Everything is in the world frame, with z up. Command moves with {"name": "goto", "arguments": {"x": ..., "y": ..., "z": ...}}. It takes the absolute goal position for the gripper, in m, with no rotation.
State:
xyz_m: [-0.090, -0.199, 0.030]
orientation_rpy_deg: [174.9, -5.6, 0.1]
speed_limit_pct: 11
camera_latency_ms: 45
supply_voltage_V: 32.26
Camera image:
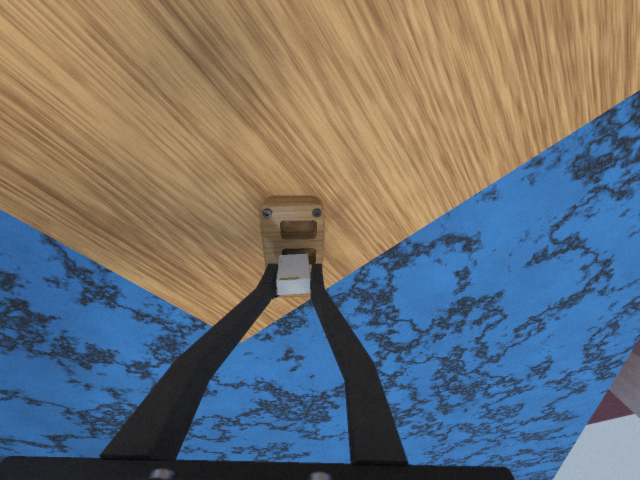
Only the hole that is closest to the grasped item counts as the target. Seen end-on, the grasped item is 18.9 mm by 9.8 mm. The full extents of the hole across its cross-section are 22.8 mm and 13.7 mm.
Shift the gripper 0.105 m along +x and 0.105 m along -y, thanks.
{"name": "goto", "arguments": {"x": 0.015, "y": -0.304, "z": 0.030}}
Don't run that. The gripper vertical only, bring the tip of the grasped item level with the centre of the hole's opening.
{"name": "goto", "arguments": {"x": -0.090, "y": -0.199, "z": 0.029}}
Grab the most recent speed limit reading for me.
11%
